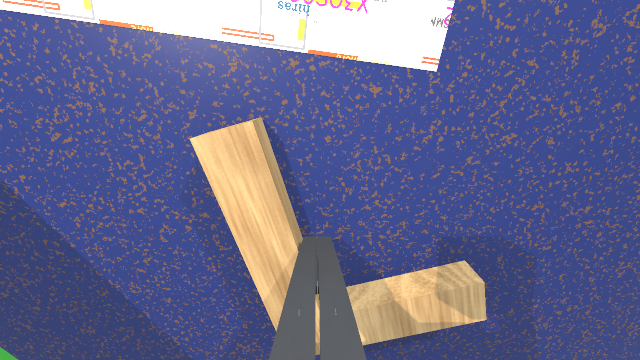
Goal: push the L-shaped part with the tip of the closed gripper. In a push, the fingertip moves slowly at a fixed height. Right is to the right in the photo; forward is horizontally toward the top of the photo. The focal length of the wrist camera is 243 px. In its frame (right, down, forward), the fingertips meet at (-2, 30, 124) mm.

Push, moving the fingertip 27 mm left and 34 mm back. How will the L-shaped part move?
It slides, and turns counterclockwise by about 25° (seen from above).

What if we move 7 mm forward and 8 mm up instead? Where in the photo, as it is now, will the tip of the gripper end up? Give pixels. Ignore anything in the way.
(316, 234)

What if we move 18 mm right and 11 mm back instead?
(352, 257)
